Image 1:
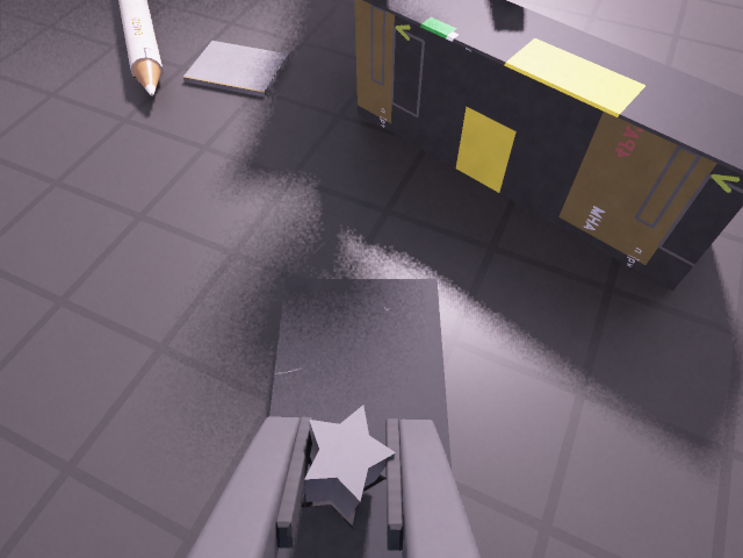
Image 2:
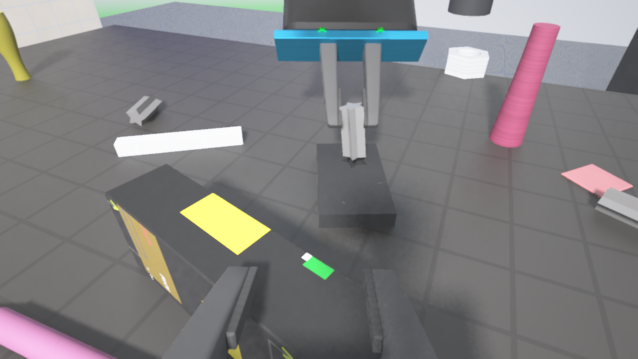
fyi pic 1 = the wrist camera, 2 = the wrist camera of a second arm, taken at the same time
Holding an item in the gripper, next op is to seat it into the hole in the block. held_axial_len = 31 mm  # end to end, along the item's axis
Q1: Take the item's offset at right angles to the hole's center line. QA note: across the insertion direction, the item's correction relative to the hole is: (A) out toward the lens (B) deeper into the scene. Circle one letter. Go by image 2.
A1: A

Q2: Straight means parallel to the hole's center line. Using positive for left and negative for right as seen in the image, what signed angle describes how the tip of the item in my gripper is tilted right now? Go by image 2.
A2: -7°

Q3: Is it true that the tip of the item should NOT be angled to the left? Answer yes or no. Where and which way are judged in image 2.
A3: no

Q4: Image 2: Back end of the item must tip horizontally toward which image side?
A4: Right

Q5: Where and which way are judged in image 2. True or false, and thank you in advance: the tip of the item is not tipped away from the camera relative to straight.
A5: True

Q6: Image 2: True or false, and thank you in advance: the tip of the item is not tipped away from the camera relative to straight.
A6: True
